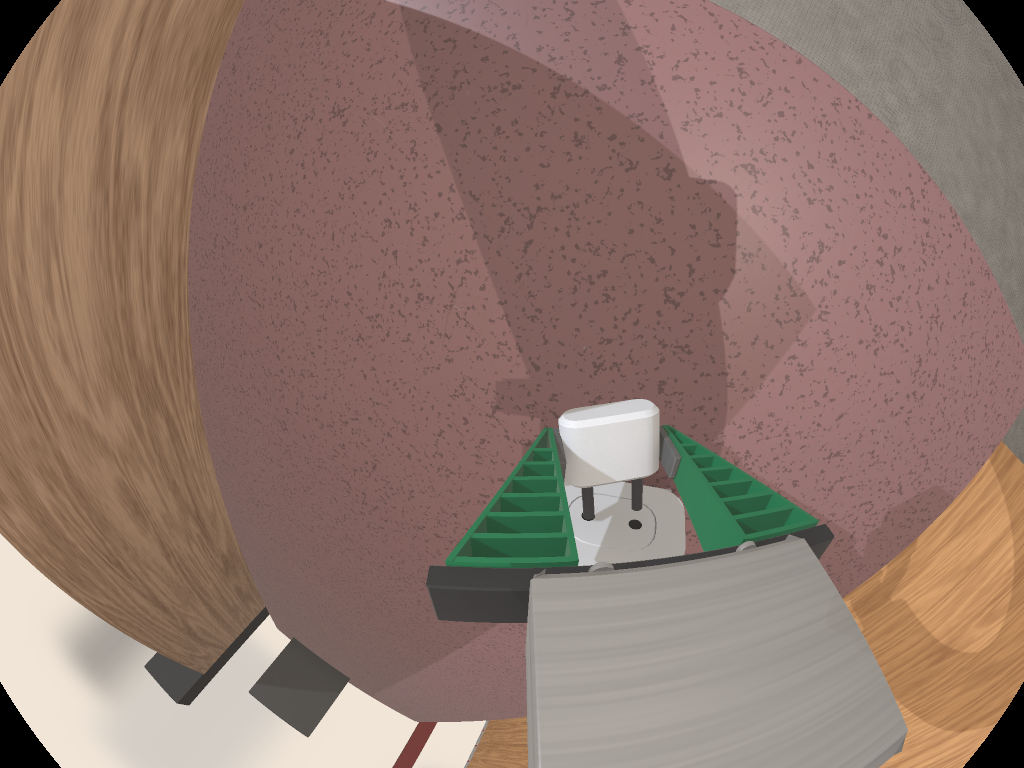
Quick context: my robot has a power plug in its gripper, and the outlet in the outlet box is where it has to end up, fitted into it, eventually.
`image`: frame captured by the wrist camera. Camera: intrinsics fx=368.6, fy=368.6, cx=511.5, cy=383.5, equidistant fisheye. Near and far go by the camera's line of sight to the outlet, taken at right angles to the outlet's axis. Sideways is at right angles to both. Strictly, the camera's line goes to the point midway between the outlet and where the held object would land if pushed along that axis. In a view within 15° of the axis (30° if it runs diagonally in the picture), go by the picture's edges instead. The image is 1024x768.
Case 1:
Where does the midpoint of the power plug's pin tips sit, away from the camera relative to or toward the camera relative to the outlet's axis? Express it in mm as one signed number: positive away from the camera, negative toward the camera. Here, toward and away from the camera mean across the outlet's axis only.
0.2
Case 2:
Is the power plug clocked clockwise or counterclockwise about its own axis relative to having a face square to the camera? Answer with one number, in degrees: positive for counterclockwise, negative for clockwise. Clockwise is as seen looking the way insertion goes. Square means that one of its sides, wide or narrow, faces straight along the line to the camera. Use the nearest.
12
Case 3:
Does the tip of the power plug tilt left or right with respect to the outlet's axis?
right
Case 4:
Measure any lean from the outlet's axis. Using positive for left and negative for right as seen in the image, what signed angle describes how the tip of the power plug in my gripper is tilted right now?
-12°
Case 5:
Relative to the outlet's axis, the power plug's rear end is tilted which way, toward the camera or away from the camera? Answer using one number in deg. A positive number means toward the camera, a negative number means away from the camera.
-6
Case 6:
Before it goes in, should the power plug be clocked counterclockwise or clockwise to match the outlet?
clockwise
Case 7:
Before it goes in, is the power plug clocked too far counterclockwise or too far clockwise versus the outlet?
counterclockwise
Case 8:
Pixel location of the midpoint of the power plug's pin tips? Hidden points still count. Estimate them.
(613, 512)
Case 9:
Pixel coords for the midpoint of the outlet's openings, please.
(611, 520)
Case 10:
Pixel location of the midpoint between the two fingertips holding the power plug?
(607, 437)
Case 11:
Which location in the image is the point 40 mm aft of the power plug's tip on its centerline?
(609, 417)
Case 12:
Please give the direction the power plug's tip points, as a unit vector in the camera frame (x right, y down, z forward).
[0.15, 0.95, 0.27]
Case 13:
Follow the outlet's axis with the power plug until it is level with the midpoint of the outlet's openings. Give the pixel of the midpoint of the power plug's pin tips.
(611, 520)
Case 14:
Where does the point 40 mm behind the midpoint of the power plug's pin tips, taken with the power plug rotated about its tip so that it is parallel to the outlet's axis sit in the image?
(632, 425)
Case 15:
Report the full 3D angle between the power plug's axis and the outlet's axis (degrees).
13 degrees
